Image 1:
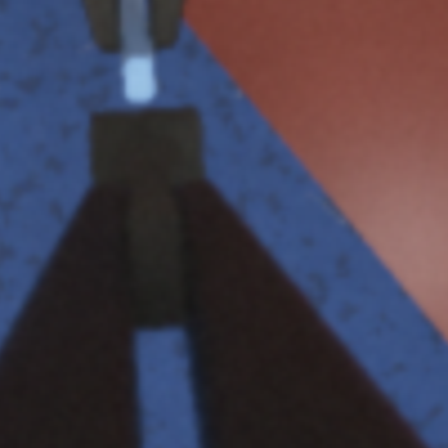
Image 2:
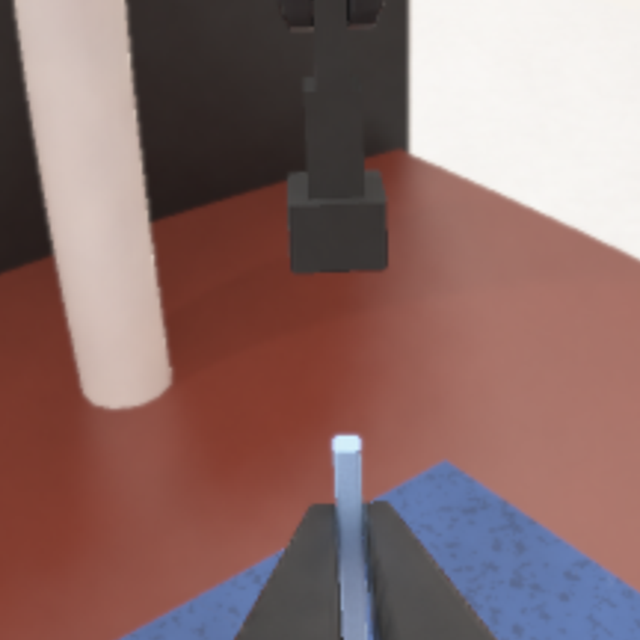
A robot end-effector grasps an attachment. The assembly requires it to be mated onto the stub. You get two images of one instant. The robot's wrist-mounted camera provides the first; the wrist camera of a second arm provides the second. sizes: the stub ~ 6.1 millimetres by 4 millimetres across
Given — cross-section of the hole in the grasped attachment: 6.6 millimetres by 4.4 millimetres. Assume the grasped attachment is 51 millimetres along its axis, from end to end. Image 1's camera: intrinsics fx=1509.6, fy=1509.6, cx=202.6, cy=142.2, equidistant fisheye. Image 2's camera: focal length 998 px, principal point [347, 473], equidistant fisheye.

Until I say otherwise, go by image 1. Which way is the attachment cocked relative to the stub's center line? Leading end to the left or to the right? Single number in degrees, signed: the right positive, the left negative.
0
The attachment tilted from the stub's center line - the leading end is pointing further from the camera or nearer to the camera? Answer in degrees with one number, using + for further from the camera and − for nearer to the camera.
+9
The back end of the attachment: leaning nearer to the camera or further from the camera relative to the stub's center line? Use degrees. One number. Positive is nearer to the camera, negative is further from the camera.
+9
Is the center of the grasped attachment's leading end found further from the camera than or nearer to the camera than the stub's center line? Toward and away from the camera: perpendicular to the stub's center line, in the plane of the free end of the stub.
further
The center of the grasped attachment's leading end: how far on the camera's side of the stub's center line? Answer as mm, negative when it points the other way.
-4
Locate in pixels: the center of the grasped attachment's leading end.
[147, 170]
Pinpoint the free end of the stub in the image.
[139, 79]
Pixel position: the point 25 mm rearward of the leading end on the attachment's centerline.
[151, 213]
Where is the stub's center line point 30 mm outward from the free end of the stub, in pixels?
[145, 147]
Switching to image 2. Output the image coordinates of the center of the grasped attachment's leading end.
[337, 252]
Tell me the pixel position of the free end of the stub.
[346, 443]
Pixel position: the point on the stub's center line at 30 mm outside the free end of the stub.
[337, 242]
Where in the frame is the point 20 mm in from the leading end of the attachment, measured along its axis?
[333, 114]
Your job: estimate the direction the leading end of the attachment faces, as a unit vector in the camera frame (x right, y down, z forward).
[0.03, 0.83, 0.56]
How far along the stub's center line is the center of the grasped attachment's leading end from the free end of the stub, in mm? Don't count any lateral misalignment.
28 mm
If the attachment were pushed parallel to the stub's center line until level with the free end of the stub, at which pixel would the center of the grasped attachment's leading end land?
[345, 433]
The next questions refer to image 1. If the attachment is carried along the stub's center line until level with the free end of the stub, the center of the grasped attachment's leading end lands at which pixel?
[140, 105]
